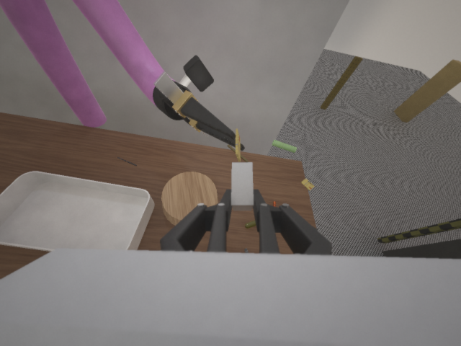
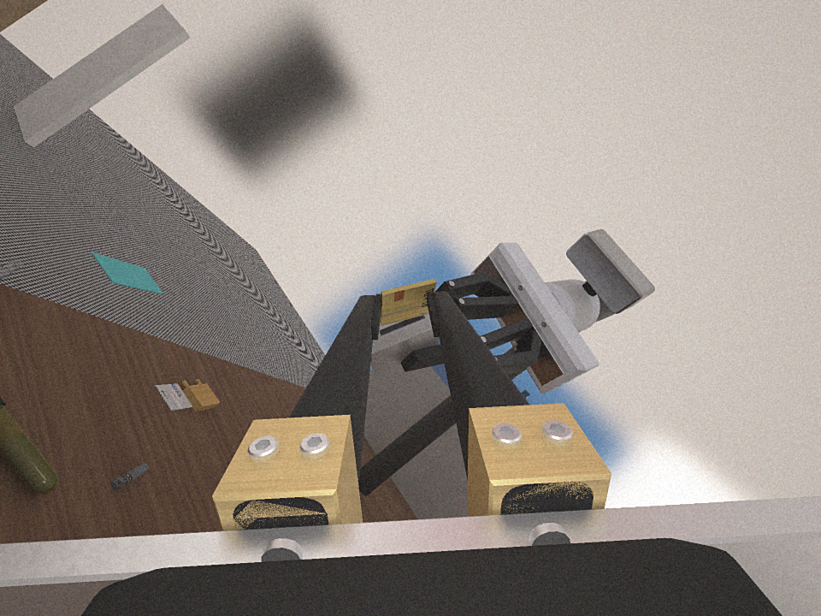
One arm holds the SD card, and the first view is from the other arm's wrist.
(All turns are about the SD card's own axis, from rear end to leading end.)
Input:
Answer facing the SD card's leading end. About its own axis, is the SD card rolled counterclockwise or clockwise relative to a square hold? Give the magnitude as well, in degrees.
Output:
clockwise, 15°
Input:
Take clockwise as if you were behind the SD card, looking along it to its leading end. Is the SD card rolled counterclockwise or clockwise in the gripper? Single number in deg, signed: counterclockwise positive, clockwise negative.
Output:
15
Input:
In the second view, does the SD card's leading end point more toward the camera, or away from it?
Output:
away
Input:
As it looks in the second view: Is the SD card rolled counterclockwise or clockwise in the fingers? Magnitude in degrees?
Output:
counterclockwise, 15°
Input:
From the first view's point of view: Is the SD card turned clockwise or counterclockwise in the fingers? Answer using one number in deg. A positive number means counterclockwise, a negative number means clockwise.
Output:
-15
